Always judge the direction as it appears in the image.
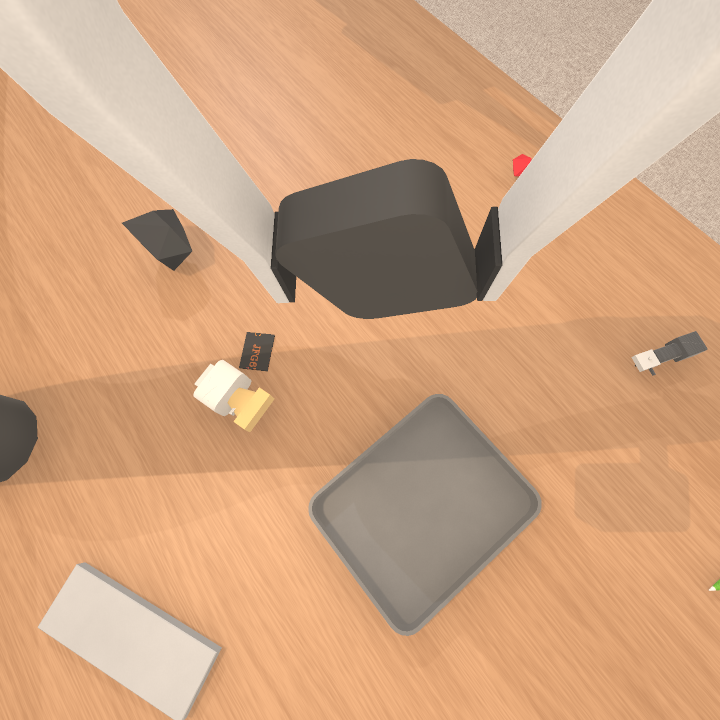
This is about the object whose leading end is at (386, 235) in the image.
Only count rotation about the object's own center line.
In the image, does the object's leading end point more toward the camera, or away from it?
away
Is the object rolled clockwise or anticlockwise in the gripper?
anticlockwise
